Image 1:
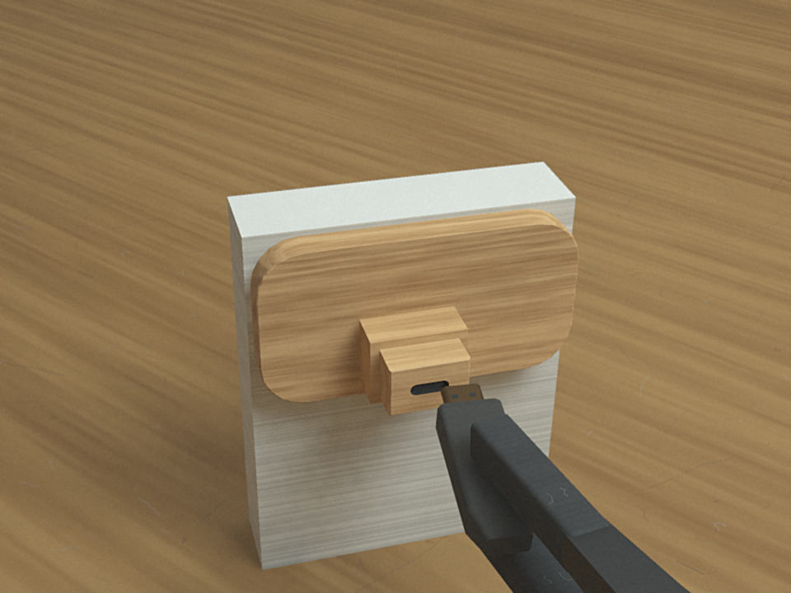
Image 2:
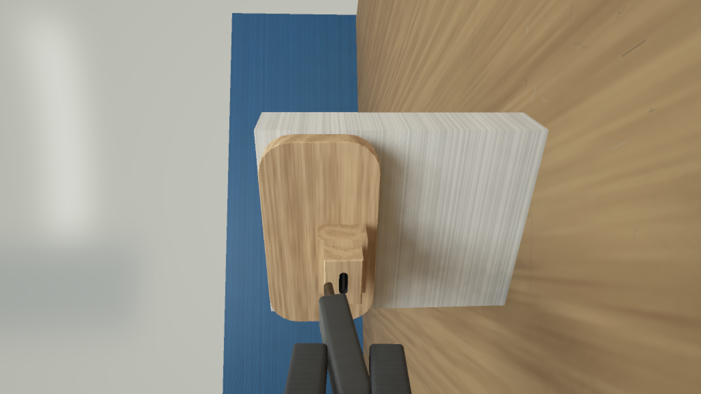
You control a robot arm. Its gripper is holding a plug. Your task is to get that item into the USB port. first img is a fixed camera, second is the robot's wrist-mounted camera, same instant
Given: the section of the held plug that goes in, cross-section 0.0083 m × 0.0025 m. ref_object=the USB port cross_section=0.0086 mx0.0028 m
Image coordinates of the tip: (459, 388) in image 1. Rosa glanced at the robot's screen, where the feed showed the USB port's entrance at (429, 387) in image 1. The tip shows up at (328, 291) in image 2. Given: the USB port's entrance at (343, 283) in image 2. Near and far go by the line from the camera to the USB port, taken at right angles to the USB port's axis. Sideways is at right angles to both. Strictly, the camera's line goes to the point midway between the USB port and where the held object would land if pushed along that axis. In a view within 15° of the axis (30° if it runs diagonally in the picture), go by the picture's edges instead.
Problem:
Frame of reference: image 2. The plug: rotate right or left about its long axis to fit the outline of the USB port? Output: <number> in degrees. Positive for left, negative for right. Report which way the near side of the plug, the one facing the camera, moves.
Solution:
0
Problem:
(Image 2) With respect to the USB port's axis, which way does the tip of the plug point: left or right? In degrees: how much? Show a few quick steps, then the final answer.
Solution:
Tip at (328, 291)
30 mm back along its center line: (350, 385)
If it were straight, that would be at (329, 380)
The difference has a component of 20.8 px right
At about 4.36 px/mm, that's 20.8 / 4.36 = 4.8 mm
Its back end leans asin(4.8 / 30) = 9° that way, so its tip points left
Answer: 9° left
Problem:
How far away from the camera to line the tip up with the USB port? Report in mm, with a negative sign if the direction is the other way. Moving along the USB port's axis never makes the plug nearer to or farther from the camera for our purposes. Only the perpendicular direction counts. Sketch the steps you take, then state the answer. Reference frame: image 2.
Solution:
Image 2: tip at (328, 291), USB port at (343, 283)
Image 1: tip at (459, 388), USB port at (429, 387)
Let g be the gap along the axis, d the offset away from image 2's camera, and s the offset to the right in image 2
s ≈ -4.7 mm
In image 2 it looks 2.1 mm out along the axis: 0.64 g + 0.77 d + 0.02 s = 2.1
In image 1 it looks 2.9 mm out along the axis: 0.64 g - 0.29 d + 0.71 s = 2.9
Solving: g = 8.0 mm, d = -3.8 mm
Answer: 3.8
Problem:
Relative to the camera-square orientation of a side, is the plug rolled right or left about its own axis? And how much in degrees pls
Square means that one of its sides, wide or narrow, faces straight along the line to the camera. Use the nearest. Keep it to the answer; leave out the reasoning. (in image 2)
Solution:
9° right
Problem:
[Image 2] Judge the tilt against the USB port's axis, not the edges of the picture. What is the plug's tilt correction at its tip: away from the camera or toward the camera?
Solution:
The tip needs 5° away from the camera.
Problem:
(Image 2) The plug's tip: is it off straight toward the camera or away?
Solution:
Toward, by 5°.
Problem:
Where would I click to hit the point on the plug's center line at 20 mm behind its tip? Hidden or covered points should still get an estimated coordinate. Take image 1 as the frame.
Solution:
(482, 461)
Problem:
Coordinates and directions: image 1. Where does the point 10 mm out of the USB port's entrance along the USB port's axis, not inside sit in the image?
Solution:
(444, 415)
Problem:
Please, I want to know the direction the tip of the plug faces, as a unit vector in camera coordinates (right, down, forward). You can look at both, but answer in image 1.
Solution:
[-0.18, -0.65, 0.74]
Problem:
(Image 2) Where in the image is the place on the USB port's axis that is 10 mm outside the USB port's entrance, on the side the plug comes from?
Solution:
(344, 306)
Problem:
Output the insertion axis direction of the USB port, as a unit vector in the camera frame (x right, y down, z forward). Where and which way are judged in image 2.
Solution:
[-0.06, -0.47, 0.88]
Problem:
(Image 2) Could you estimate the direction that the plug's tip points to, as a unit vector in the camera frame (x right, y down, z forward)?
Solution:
[-0.21, -0.54, 0.81]
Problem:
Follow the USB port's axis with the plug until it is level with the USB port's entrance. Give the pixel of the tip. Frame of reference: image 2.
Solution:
(327, 274)
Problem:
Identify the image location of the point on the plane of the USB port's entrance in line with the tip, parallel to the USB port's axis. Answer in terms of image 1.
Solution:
(447, 366)
